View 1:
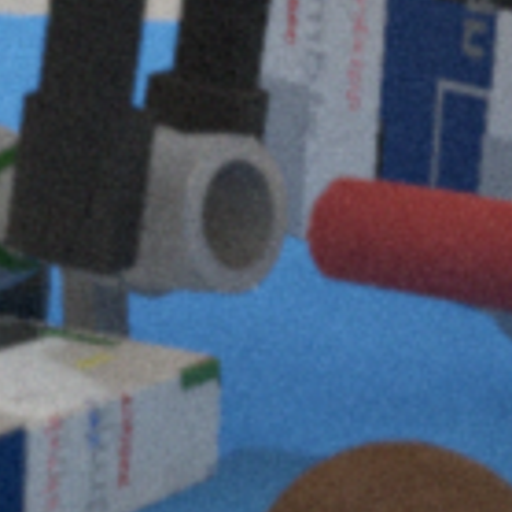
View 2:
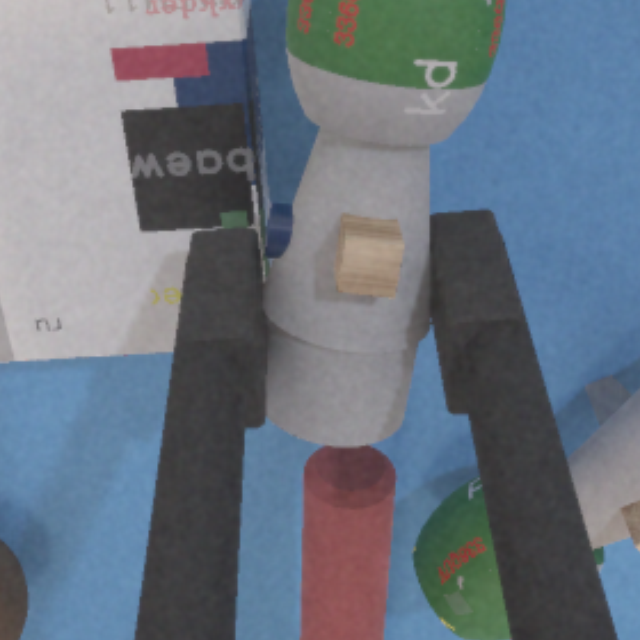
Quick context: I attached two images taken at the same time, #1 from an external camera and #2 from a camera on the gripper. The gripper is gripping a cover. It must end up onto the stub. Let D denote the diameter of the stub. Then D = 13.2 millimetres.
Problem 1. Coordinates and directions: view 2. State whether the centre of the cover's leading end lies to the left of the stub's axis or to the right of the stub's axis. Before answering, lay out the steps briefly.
Leading end at (329, 402), stub at (350, 465)
Gap along the axis ≈ 11.4 mm
Pushed straight on, it lands at (327, 465)
Its miss has a component of 22.5 px to the left
Scale that way ≈ 7.08 px/mm
Offset = 22.5 / 7.08 = 3.2 mm
Answer: Left
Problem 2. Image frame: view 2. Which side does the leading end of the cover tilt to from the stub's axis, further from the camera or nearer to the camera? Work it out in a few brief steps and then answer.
If it were straight, the cover would be seen about 49° from end-on
It's seen about 58° from end-on
Its rear end leans 58 - 49 = 9° further from the camera, so its leading end points nearer to the camera
Answer: Nearer
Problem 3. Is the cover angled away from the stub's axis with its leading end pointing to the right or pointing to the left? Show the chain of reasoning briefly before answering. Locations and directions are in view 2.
Leading end at (329, 402)
50 mm back along its center line: (389, 45)
If it were straight, that would be at (342, 58)
The difference has a component of 47.4 px to the right
At about 8.61 px/mm, that's 47.4 / 8.61 = 5.5 mm
Its rear end leans asin(5.5 / 50) = 6° that way, so its leading end points to the left
Answer: Left
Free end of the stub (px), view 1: (327, 226)
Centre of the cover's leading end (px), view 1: (238, 215)
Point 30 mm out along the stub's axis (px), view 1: (136, 193)
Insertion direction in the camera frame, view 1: [0.79, 0.16, -0.59]
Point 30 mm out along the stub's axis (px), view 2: (358, 288)
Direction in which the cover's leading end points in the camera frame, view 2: [-0.13, 0.93, 0.33]
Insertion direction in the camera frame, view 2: [-0.02, 0.89, 0.46]
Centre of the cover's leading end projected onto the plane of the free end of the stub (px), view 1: (313, 227)
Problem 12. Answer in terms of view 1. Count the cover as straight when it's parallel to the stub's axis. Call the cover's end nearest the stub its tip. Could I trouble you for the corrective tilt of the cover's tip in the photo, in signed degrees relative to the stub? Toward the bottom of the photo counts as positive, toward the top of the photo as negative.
+6°
